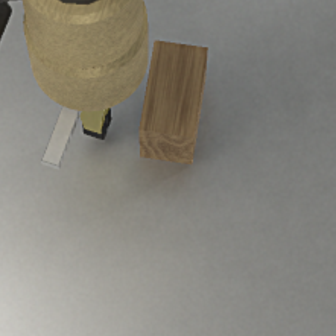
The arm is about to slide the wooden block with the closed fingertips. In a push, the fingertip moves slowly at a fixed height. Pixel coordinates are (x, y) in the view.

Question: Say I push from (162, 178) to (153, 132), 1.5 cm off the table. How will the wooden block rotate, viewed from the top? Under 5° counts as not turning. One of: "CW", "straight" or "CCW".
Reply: CW
